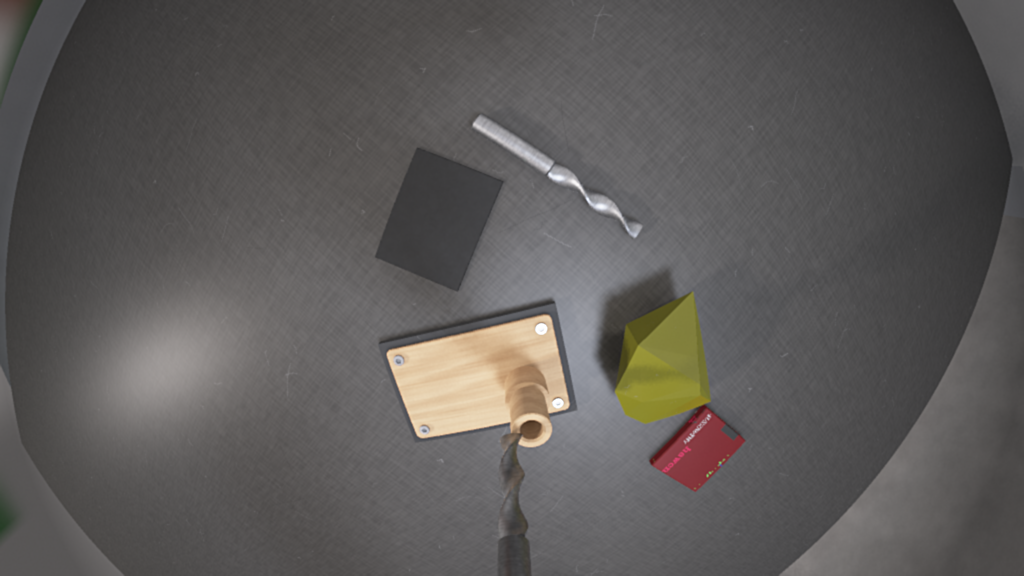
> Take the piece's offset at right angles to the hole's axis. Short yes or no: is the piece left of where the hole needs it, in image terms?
Yes

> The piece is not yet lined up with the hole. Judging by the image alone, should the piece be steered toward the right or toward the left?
Toward the right

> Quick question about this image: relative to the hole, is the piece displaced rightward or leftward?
It's displaced leftward.

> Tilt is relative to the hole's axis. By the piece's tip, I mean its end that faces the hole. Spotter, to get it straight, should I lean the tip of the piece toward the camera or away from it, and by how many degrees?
Away from the camera, 4°

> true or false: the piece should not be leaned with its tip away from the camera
false

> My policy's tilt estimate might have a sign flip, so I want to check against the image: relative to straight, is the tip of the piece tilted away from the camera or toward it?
The tip is tilted toward the camera.
